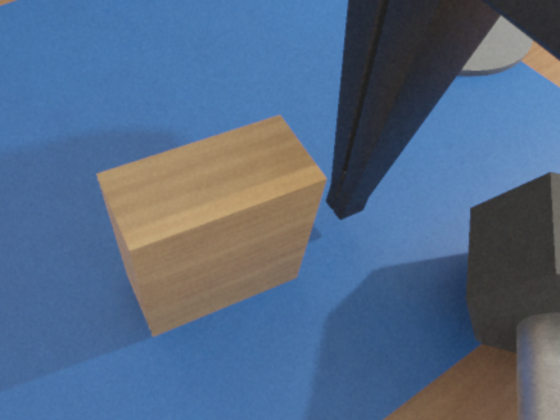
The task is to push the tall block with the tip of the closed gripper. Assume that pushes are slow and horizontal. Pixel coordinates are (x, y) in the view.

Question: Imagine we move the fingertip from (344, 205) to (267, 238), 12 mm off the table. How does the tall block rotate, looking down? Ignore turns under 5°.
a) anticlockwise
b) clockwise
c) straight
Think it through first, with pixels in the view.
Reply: In the view, it goes mostly left.
The center of mass is at (211, 233). Projected to the push's height, it's at (212, 261).
The push's line passes through the center of mass.
Pushing left, through the center of mass, slides it with almost no turn.
Answer: c
